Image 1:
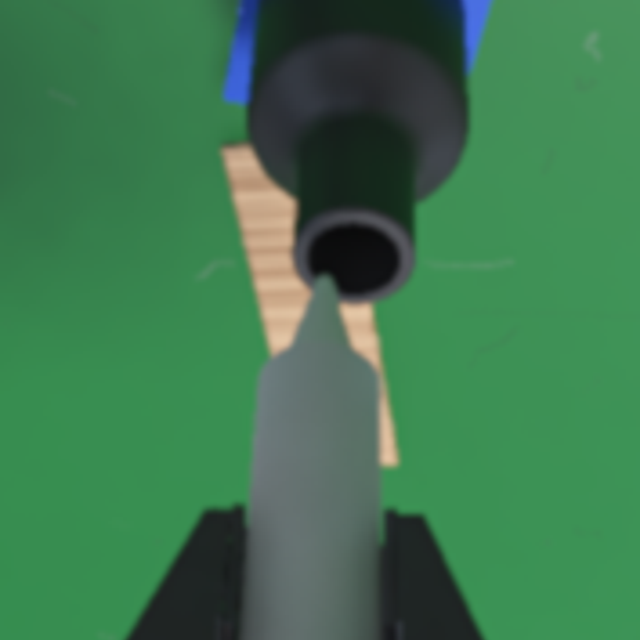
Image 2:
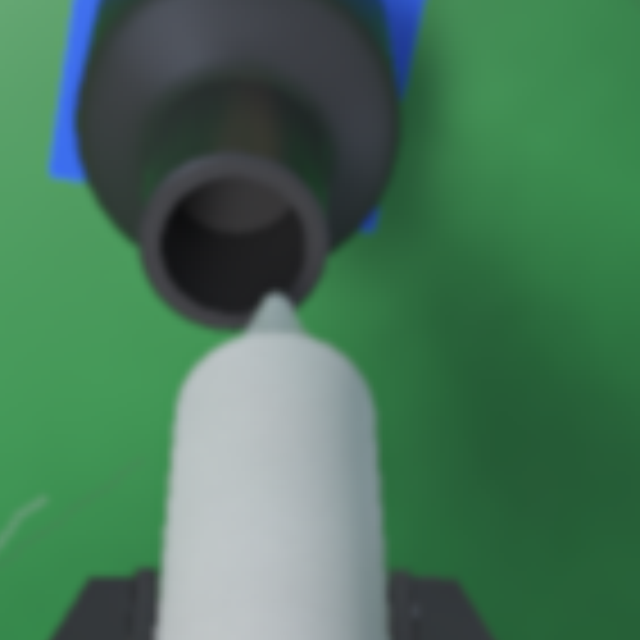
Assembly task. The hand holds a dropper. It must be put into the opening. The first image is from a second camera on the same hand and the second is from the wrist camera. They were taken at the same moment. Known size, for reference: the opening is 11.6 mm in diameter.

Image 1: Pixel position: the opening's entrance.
(353, 259)
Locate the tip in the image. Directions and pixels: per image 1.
(324, 282)
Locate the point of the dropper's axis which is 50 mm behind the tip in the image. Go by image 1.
(311, 606)
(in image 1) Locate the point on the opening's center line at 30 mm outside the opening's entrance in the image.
(348, 436)
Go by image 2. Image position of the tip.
(276, 307)
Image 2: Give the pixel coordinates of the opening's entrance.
(233, 246)
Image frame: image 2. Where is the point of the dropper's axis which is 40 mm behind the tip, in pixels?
(273, 592)
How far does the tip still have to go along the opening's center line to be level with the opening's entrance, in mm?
6.9 mm
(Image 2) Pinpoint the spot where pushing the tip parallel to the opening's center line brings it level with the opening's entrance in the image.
(276, 271)
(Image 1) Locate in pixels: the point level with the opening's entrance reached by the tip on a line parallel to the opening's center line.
(325, 245)
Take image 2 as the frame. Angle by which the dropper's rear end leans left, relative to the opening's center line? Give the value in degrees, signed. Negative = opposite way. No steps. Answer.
0
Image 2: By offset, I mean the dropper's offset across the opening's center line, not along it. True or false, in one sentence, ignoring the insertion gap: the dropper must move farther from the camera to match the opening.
False, it must not move farther from the camera.
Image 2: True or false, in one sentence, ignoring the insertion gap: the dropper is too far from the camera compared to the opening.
True, it is too far from the camera.
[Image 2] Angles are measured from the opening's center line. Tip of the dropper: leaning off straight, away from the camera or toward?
Toward
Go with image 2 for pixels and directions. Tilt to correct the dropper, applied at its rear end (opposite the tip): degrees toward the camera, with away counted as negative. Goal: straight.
2°
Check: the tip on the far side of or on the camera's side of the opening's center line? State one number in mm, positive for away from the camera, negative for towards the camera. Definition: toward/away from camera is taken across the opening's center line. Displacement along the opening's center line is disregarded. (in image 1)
-2.0
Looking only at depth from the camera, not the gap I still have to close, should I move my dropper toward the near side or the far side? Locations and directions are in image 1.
Toward the far side.
